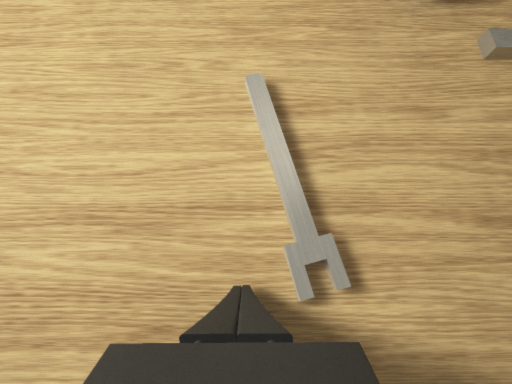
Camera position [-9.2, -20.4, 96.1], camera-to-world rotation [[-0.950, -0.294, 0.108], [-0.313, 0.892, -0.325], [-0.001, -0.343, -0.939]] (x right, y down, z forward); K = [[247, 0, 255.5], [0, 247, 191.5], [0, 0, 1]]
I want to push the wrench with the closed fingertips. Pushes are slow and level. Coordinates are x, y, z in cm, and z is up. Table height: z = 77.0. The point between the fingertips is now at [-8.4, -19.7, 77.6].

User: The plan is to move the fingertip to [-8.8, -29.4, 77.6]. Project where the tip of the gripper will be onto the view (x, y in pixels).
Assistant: [285, 170]

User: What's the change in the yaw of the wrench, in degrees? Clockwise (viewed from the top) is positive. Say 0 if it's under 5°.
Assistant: 0

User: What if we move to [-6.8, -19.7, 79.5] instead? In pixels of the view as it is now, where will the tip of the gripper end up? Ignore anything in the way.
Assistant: [215, 280]

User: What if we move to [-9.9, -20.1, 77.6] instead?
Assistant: [264, 290]

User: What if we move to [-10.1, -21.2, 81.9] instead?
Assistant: [275, 271]
